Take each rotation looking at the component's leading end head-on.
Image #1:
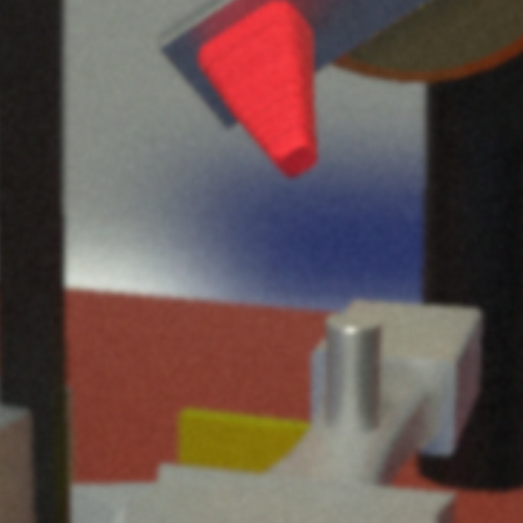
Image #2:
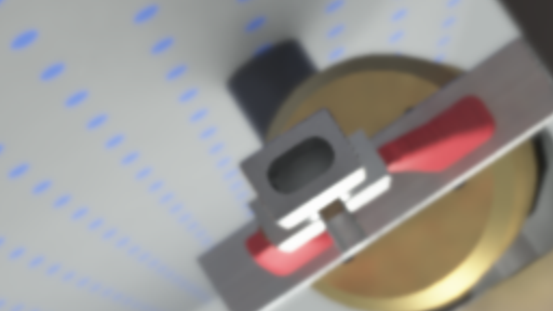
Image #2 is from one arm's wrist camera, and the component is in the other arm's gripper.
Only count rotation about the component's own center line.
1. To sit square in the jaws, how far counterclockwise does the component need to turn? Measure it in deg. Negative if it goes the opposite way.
0
